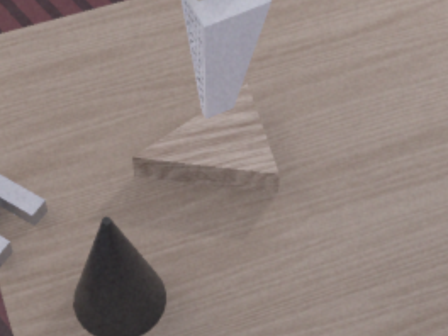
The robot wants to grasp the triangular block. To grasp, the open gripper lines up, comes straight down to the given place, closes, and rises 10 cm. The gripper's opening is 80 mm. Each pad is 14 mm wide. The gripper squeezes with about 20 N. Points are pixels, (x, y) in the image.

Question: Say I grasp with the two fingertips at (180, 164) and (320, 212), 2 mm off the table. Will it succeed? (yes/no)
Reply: no
